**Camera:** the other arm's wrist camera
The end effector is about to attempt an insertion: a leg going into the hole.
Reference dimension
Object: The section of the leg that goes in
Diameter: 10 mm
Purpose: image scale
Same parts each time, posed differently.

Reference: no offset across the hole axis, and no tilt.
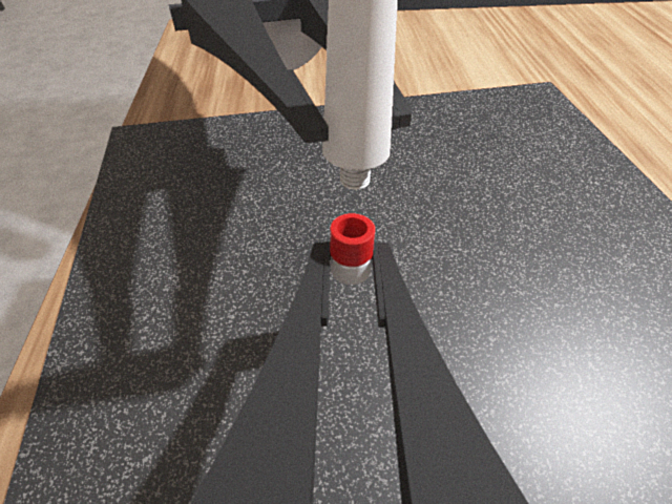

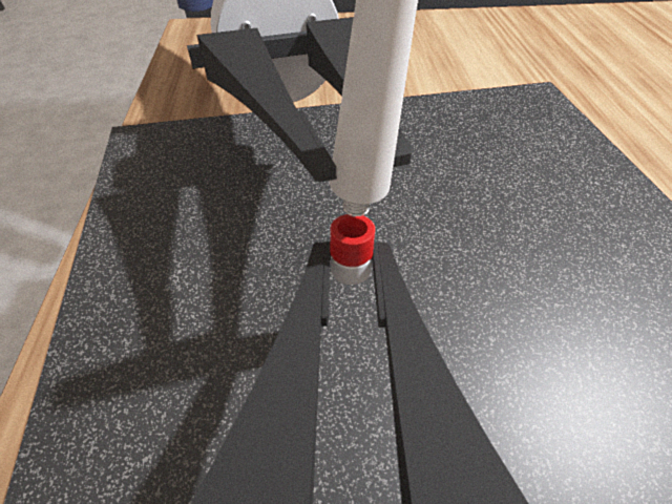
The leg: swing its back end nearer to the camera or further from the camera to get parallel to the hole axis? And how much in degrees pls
further, 3°
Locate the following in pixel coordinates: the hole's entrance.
[352, 227]
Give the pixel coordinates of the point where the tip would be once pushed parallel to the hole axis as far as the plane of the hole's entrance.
[355, 218]
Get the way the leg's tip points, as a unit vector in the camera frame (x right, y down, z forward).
[-0.07, 0.64, 0.76]
